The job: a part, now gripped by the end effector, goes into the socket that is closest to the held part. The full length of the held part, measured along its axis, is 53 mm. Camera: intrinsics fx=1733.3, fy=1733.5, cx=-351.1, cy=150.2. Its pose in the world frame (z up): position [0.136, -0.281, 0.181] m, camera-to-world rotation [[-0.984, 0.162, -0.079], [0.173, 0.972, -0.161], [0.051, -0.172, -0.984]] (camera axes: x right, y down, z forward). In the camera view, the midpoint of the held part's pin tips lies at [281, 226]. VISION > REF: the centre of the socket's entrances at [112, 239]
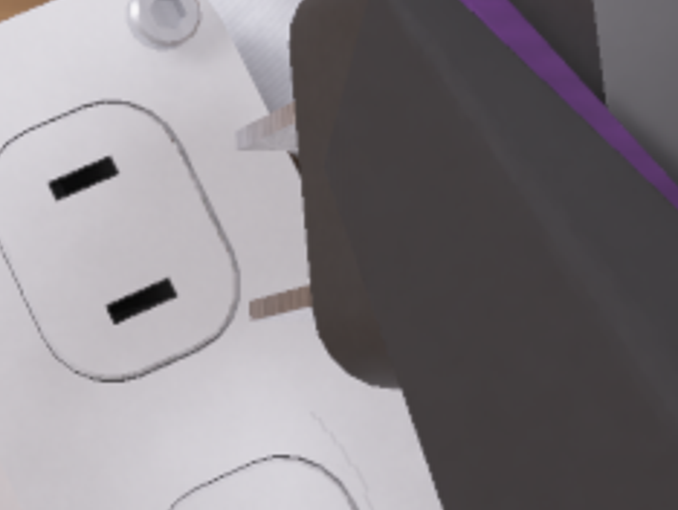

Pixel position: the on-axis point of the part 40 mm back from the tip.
[623, 104]

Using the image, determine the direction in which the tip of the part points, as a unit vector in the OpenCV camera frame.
[-0.09, 0.20, 0.98]

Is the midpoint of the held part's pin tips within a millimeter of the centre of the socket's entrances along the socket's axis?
No

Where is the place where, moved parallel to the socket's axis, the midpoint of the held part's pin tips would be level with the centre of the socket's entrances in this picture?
[127, 274]

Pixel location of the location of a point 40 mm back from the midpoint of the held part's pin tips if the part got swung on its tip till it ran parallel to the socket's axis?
[599, 125]

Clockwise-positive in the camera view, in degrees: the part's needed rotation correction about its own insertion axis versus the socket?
-22.8°

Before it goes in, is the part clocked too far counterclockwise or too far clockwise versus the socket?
clockwise

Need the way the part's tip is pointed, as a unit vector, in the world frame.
[0.04, 0.02, -1.00]

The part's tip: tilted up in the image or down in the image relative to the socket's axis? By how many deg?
Down, 0.9 degrees

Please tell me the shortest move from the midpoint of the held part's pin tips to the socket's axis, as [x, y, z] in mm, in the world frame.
[0.7, -3.5, 0.0]

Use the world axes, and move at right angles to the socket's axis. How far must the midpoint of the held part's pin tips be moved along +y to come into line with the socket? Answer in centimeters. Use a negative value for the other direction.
-0.4

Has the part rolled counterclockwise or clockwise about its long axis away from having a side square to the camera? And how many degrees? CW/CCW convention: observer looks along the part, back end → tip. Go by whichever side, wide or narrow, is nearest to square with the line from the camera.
Clockwise, 18.7 degrees

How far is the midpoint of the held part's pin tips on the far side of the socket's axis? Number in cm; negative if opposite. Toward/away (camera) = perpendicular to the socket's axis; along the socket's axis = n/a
0.0

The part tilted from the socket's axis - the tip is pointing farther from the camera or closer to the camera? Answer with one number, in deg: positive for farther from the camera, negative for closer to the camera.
-2.4

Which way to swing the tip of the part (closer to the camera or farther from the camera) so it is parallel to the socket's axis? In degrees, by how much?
Farther, 2.4 degrees

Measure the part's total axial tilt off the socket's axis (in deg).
2.6 degrees
